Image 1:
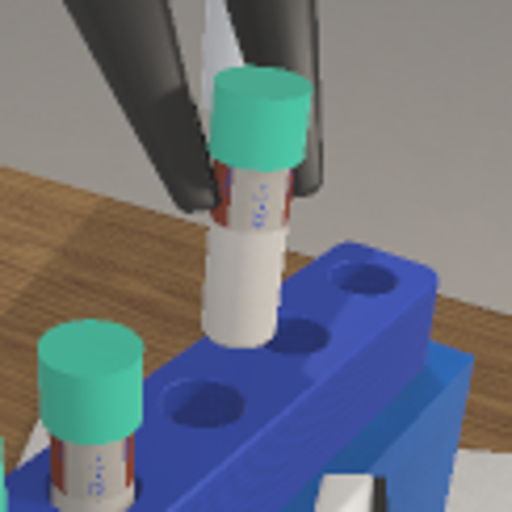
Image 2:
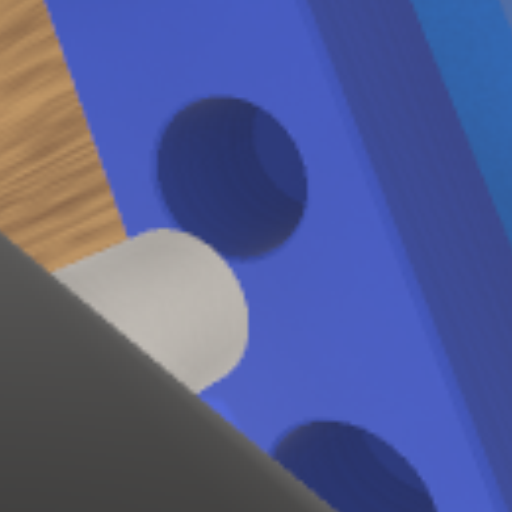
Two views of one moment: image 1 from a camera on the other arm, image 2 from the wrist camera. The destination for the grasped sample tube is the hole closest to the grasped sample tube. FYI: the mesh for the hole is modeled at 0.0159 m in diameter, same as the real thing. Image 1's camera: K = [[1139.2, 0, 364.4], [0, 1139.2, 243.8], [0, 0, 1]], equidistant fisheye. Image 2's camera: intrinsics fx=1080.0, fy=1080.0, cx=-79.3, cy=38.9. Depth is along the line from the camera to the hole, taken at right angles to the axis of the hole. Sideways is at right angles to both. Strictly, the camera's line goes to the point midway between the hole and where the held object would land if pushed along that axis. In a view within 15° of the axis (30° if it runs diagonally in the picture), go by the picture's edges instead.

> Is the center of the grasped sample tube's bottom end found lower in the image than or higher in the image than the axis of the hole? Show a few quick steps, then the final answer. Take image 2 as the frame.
Leading end at (183, 302), hole at (226, 177)
Gap along the axis ≈ 11.9 mm
Pushed straight in, it lands at (246, 267)
Its miss has a component of 90.1 px down in the image
Scale that way ≈ 10.72 px/mm
Offset = 90.1 / 10.72 = 8.4 mm
Final answer: lower
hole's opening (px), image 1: (202, 401)
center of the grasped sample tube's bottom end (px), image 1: (237, 330)
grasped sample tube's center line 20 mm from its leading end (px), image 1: (247, 235)
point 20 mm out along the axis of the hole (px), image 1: (206, 308)
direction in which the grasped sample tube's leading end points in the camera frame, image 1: [-0.14, 0.88, 0.45]
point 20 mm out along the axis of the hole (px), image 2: (110, 225)
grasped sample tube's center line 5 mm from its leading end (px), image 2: (151, 319)
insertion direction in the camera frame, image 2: [0.69, -0.11, 0.72]
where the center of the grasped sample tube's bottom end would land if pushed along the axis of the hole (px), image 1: (234, 384)

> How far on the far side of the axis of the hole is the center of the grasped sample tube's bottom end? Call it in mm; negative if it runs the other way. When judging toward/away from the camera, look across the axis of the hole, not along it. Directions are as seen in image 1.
6.6

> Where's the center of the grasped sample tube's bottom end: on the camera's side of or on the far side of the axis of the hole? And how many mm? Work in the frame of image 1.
6.6 mm to the far side
